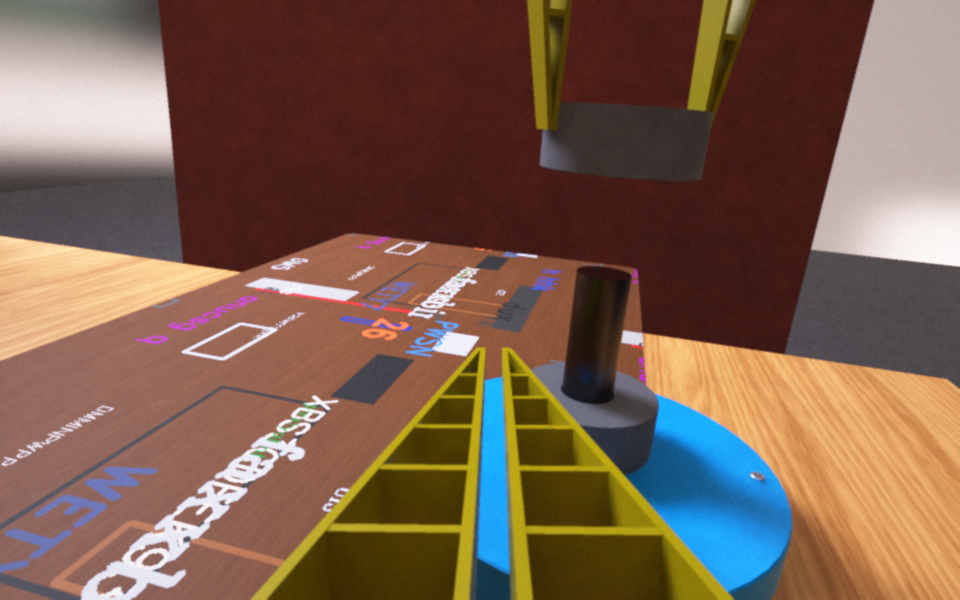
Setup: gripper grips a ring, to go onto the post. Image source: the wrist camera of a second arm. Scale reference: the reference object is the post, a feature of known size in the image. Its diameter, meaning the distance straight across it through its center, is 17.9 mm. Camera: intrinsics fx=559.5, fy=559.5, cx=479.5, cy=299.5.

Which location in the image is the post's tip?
[604, 272]
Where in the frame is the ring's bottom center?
[618, 171]
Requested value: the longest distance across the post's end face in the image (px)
55
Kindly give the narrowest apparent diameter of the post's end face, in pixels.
13
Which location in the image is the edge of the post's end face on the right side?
[631, 276]
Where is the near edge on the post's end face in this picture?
[603, 279]
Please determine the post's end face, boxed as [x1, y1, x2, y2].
[576, 265, 631, 280]
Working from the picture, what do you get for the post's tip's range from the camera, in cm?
18.9 cm
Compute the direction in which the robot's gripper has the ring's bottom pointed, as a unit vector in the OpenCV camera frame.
[-0.06, 0.95, 0.31]
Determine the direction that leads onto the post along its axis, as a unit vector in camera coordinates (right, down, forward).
[-0.07, 0.95, 0.30]
